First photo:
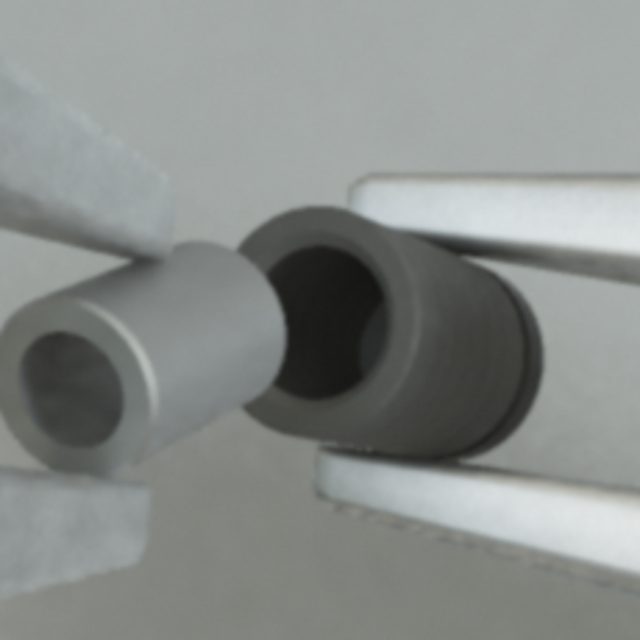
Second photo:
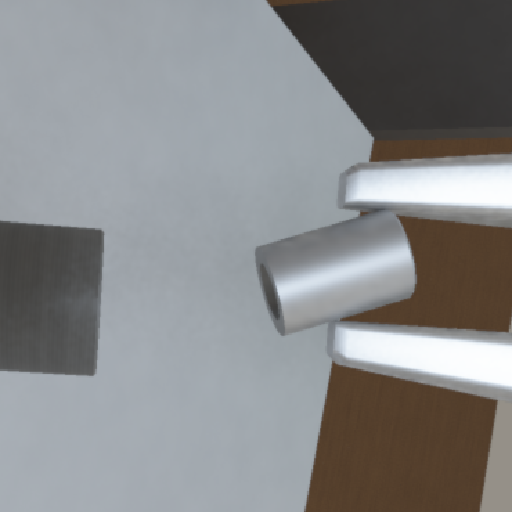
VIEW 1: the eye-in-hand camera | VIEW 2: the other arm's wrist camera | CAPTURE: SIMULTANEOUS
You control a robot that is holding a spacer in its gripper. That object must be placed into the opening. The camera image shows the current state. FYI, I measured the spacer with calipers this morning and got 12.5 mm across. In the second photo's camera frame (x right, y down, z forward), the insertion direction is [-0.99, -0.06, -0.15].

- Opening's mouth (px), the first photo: (311, 321)
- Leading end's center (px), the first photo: (208, 325)
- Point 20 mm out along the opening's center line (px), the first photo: (189, 286)
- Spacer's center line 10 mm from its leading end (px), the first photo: (137, 358)
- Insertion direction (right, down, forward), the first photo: [0.30, 0.00, 0.95]
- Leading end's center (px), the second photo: (269, 291)
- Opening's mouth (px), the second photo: (99, 303)
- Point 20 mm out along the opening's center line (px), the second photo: (246, 313)
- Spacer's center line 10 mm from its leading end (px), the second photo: (339, 270)
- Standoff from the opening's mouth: 22.4 mm
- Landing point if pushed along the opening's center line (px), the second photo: (101, 279)
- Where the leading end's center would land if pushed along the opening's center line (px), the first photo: (343, 360)
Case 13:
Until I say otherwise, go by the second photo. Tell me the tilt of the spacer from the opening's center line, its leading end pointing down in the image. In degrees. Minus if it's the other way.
+20.7
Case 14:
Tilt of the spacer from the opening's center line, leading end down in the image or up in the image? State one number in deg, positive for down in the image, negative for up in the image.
+20.7
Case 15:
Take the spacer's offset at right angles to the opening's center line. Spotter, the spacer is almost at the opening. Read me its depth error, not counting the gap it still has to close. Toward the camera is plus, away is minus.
+3.1 mm
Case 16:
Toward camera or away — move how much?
3.1 mm away from the camera.
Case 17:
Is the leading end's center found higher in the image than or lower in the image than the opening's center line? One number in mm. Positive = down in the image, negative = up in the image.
-3.2
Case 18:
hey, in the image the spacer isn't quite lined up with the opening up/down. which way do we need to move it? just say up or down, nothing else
down
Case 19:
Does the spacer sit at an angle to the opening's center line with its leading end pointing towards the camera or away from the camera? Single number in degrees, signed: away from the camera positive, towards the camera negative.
+0.2
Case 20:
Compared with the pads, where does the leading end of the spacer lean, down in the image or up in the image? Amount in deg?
20.7° down
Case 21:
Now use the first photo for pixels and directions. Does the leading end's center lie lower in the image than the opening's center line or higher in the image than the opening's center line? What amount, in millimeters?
2.4 mm lower
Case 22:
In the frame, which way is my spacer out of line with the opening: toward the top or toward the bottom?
bottom
